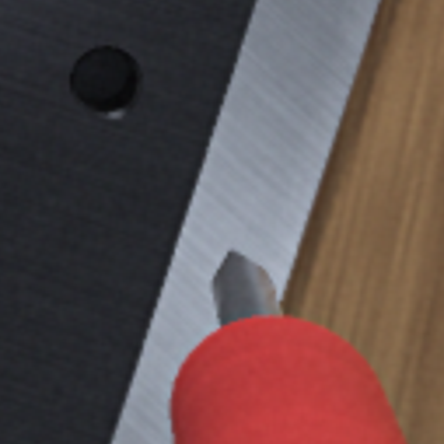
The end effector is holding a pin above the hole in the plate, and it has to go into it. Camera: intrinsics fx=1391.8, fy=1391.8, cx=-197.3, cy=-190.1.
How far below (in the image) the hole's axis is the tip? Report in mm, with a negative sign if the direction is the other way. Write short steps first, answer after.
Tip at [232, 253], hole at [106, 82]
Gap along the axis ≈ 50.7 mm
Pushed straight in, it lands at [124, 108]
Its miss has a component of 25.8 px toward the bottom of the picture
Scale that way ≈ 8.45 px/mm
Offset = 25.8 / 8.45 = 3.1 mm
Answer: 3.1
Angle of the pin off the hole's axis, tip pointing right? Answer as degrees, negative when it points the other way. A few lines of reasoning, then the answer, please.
Tip at [232, 253]
20 mm back along its center line: [265, 369]
If it were straight, that would be at [307, 353]
The difference has a component of 41.4 px left
At about 15.14 px/mm, that's 41.4 / 15.14 = 2.7 mm
Its back end leans asin(2.7 / 20) = 8° that way, so its tip points right
Answer: 8
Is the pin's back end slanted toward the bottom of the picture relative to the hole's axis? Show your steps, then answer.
Tip at [232, 253]
20 mm back along its center line: [265, 369]
If it were straight, that would be at [307, 353]
The difference has a component of 18.6 px toward the bottom of the picture
At about 14.75 px/mm, that's 18.6 / 14.75 = 1.3 mm
Its back end leans asin(1.3 / 20) = 4° that way, so its tip points toward the top of the picture
Answer: yes
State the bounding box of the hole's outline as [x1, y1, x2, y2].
[74, 51, 138, 113]
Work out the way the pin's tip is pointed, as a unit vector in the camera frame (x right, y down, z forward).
[0.19, -0.08, 0.98]
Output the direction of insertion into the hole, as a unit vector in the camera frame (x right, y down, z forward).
[0.06, -0.02, 1.00]
